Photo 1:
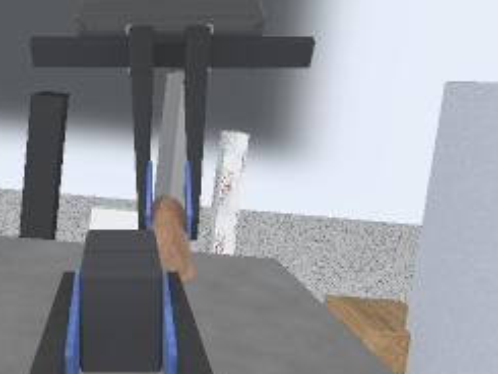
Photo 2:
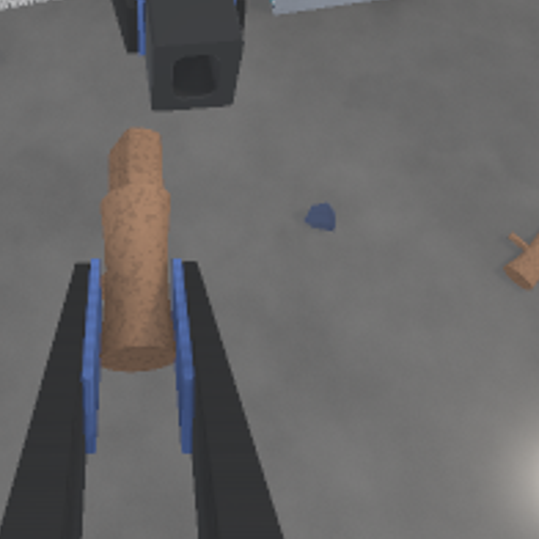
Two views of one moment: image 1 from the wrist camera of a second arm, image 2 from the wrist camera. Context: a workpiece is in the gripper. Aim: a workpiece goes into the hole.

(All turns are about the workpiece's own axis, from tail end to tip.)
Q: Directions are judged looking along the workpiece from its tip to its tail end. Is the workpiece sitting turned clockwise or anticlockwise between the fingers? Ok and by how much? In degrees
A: 23 degrees anticlockwise
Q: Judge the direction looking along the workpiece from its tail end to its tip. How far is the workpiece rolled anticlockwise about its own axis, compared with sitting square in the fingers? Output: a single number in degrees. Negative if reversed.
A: -23
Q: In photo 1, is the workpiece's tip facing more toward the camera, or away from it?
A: toward
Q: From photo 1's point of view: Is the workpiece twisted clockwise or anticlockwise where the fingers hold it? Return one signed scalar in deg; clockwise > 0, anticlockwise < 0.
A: -23
